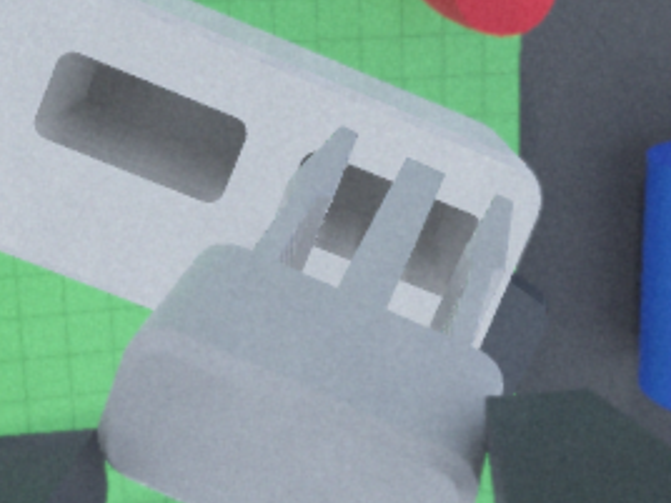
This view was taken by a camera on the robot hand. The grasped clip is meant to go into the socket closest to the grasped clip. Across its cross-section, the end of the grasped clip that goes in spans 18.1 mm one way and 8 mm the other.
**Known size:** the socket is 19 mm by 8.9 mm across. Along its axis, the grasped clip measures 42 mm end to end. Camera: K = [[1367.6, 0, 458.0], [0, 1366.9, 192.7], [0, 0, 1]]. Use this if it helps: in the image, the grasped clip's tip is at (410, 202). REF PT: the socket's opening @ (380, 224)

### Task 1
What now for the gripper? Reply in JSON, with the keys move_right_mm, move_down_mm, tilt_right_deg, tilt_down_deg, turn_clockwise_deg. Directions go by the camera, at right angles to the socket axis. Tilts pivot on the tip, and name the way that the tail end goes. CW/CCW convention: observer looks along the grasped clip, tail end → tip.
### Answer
{"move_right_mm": -2.1, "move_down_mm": 4.9, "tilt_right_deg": 13, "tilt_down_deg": -12, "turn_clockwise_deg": 1}

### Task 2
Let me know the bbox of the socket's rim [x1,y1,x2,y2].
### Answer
[272, 146, 486, 301]

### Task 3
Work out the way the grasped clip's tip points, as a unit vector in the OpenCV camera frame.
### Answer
[0.15, -0.36, 0.92]

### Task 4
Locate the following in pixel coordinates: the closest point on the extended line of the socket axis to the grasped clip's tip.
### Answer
(386, 258)

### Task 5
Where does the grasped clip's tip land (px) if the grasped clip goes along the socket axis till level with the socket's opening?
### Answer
(401, 174)

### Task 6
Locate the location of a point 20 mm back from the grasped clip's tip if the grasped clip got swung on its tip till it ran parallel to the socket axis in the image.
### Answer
(425, 250)

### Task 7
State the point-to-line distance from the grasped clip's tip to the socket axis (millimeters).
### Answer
5

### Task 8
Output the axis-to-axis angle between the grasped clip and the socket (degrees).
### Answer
18
